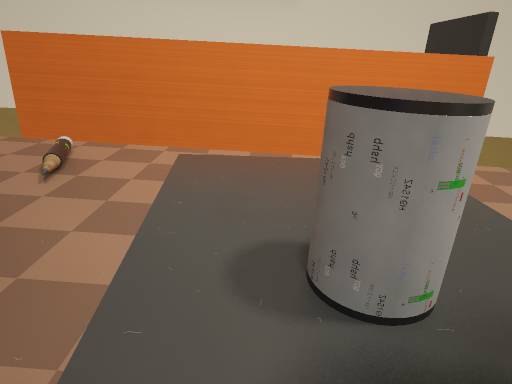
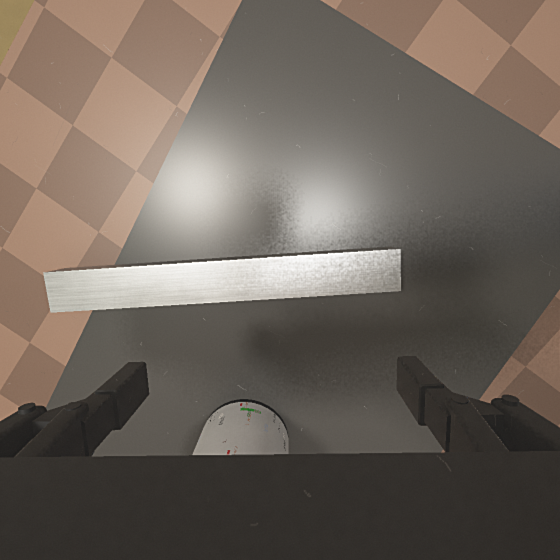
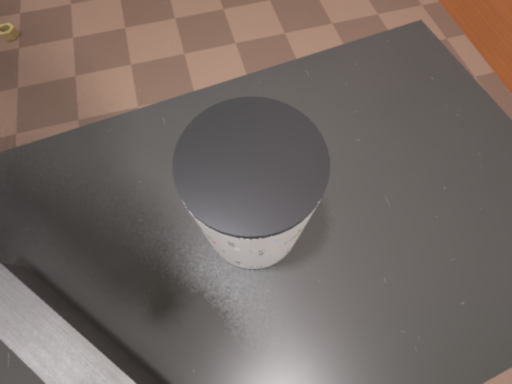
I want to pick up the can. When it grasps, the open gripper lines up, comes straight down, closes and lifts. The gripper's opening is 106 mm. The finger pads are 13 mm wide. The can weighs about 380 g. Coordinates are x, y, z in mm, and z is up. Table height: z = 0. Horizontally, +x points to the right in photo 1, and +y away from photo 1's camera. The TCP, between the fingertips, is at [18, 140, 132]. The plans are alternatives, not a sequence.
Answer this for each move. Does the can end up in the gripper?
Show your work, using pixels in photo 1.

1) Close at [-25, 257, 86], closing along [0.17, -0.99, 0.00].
Open fingertips: [349, 122] and [468, 175]
Their height above the table: 86 mm
Way in: clear.
The fingers overlap it by 24 mm from their tips.
Width at the pads: 73 mm
Once gripped, the pads press on it head-on.
Weight: about 380 g
Center of mass: [385, 197], 3 mm horizontally from the middle of where it's gripped
The pads can hold that.
Answer: Yes.

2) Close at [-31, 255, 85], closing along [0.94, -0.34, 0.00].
Open fingertips: [281, 130] and [501, 156]
Their height above the table: 85 mm
Way in: clear.
The fingers overlap it by 25 mm from their tips.
Width at the pads: 73 mm
Once gripped, the pads press on it head-on.
Weight: about 380 g
Center of mass: [385, 197], 5 mm horizontally from the middle of where it's gripped
The pads can hold that.
Answer: Yes.

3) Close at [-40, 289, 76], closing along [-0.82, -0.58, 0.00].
Open fingertips: [277, 153] and [397, 136]
Their height above the table: 76 mm
Way in: clear.
The fingers overlap it by 34 mm from their tips.
They meet a corner or a slope.
That's too steep for friction to hold.
Answer: No.
